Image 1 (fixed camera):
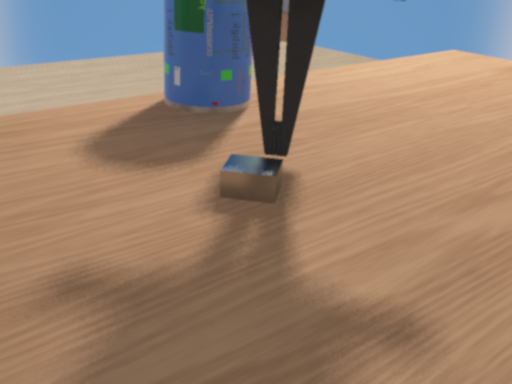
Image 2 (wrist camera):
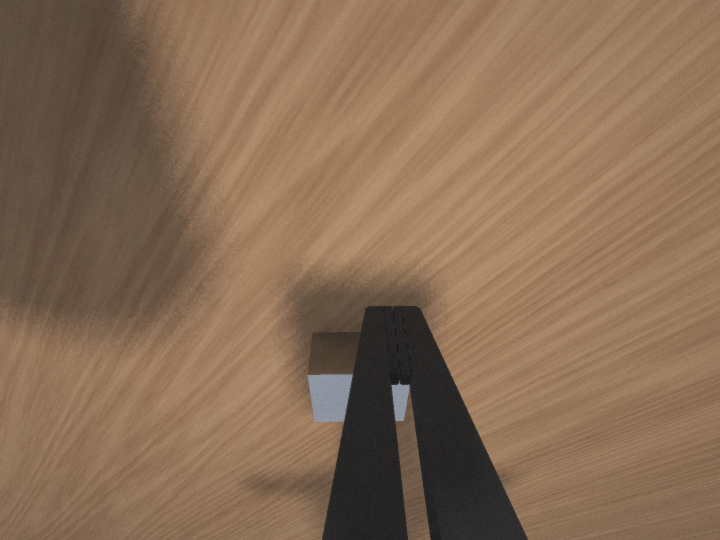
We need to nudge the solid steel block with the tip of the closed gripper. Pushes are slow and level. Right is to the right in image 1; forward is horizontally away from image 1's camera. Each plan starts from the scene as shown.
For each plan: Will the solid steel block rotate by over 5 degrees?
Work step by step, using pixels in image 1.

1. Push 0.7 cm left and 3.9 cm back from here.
Center of mass: [252, 177]
Path: [276, 154] to [266, 177]
Looking along the push, its line passes 0.8 cm left of the center of mass.
Pushing on the left turns it clockwise.
Answer: Yes

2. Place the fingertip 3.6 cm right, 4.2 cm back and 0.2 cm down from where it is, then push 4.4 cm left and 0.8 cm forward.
Center of mass: [252, 177]
Path: [343, 186] to [264, 177]
The line of the push goes through the center of mass.
That leaves almost no lever to turn it.
Answer: No
